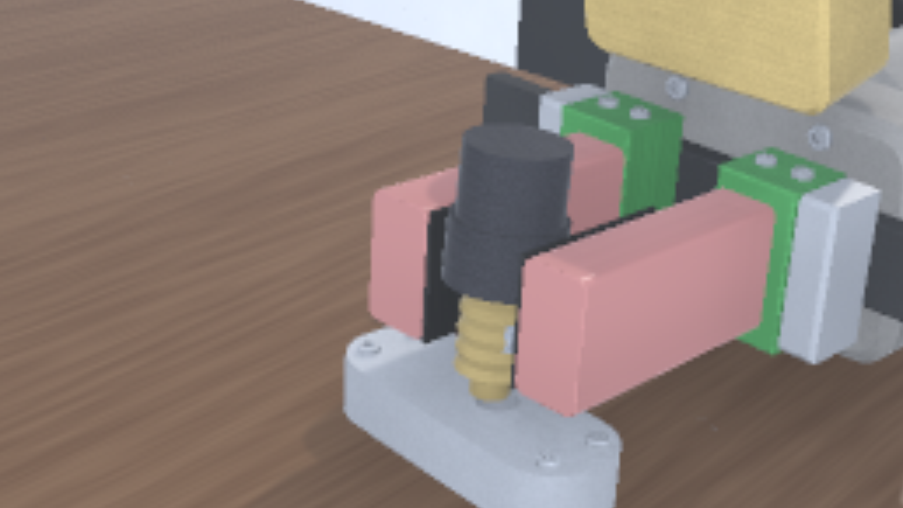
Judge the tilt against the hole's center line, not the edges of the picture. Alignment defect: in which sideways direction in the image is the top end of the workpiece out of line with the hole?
Right
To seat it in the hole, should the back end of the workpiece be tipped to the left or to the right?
left
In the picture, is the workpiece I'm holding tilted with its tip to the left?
Yes
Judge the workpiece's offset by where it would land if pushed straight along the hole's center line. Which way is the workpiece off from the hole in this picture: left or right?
left
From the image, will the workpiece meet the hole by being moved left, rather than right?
No
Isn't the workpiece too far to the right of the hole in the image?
No
